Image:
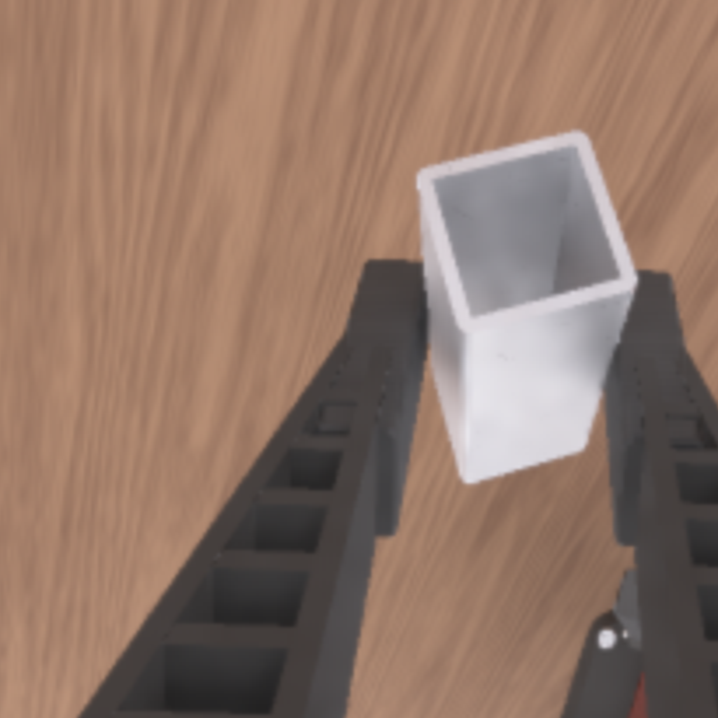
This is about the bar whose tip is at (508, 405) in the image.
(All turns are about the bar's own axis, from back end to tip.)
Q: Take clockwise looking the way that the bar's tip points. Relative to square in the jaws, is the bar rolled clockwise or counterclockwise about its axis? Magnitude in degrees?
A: 19 deg counterclockwise
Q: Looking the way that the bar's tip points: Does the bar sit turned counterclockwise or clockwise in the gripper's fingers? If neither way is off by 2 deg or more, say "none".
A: counterclockwise
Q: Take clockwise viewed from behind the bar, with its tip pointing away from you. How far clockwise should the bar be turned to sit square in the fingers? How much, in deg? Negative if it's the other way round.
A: 19
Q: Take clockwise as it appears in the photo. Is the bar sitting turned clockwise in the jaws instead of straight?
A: no
